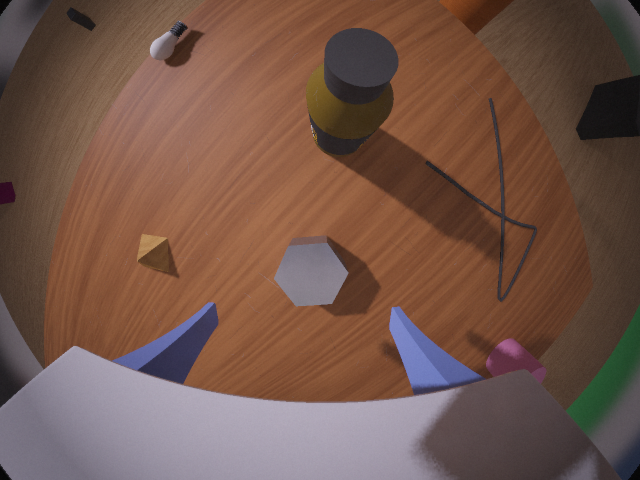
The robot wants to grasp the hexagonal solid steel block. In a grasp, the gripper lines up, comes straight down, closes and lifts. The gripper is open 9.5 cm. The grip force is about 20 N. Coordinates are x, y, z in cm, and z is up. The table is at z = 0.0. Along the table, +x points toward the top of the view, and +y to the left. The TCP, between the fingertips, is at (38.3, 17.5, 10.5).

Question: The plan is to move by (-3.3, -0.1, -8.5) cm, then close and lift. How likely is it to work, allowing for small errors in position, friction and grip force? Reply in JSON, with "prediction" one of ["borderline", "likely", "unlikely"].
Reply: {"prediction": "borderline"}

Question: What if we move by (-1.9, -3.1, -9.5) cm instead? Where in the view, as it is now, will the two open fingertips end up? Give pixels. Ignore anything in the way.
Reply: (291, 282) and (393, 282)

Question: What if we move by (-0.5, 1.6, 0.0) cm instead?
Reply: (194, 318) and (359, 327)

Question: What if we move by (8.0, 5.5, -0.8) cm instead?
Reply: (134, 175) and (284, 162)

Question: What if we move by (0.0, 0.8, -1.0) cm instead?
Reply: (211, 304) and (373, 309)
